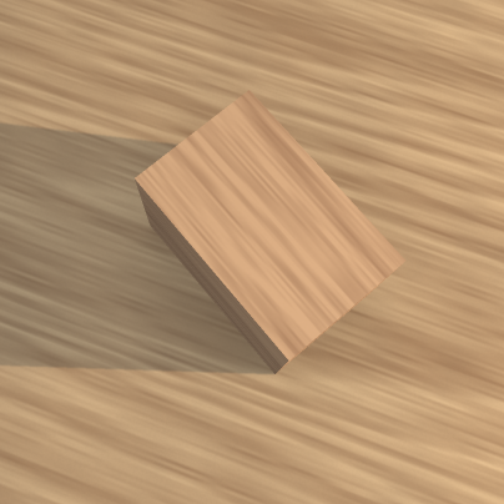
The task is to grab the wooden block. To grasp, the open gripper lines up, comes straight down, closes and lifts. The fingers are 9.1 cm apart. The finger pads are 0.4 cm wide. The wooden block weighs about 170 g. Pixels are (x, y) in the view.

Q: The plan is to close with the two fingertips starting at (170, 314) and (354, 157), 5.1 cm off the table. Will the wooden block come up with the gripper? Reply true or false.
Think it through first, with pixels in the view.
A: Way in: clear.
The fingers overlap it by 1.3 cm from their tips.
Width at the pads: 5.3 cm
Once gripped, the pads press on it head-on.
Weight: about 170 g
Center of mass: (262, 241), 0.1 cm horizontally from the middle of where it's gripped
The pads can hold that.
Answer: true
